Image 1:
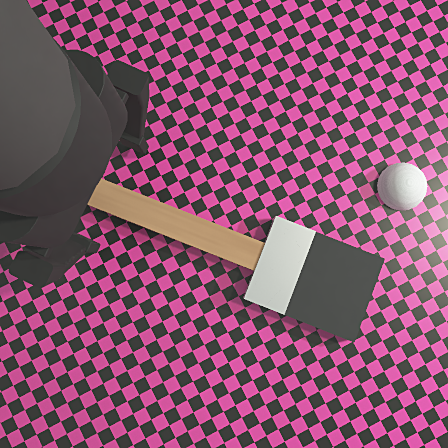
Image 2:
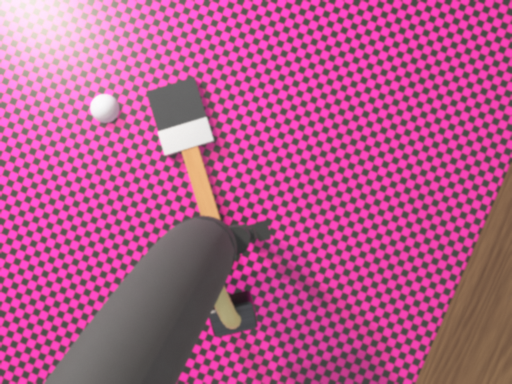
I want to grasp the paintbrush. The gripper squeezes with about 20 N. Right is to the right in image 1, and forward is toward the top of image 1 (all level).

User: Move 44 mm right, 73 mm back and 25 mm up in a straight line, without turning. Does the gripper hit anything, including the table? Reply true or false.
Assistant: false
